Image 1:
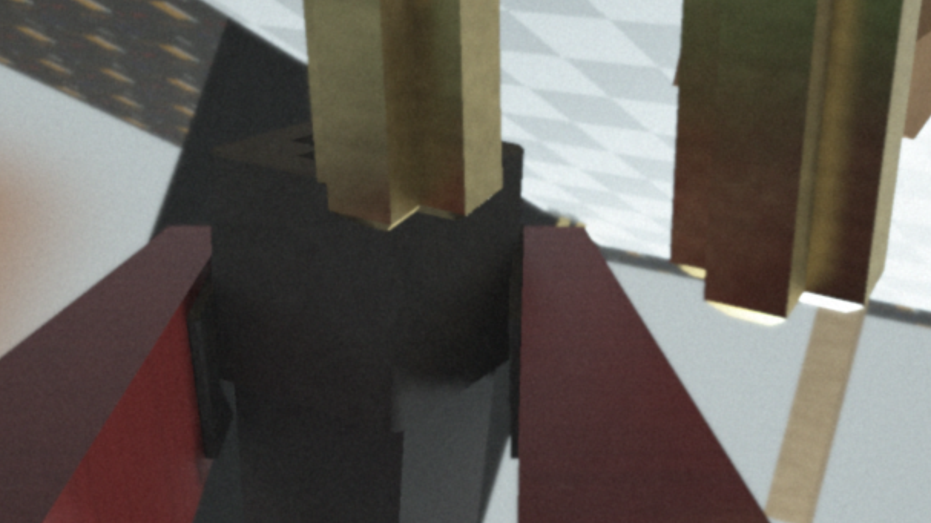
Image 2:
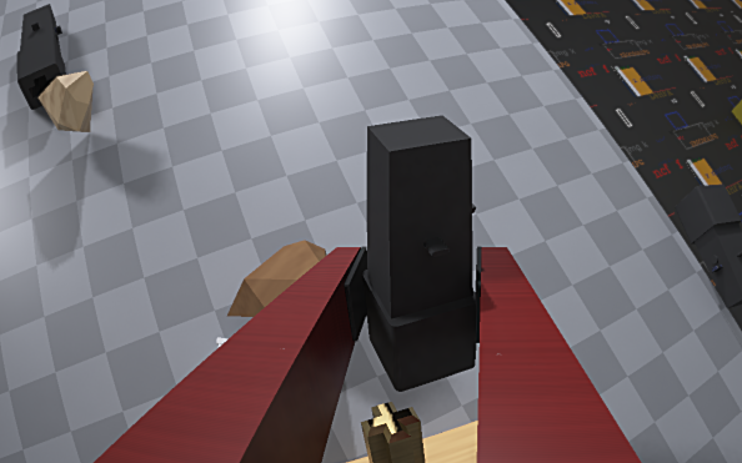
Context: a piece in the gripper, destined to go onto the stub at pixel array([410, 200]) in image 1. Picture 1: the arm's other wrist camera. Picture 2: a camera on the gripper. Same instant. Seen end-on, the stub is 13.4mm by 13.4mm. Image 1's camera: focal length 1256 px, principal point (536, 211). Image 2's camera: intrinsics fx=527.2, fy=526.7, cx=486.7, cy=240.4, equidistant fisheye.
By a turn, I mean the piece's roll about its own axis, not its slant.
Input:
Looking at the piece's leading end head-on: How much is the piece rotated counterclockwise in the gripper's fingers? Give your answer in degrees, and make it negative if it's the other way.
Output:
-28.4
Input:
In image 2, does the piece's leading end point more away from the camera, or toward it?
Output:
away
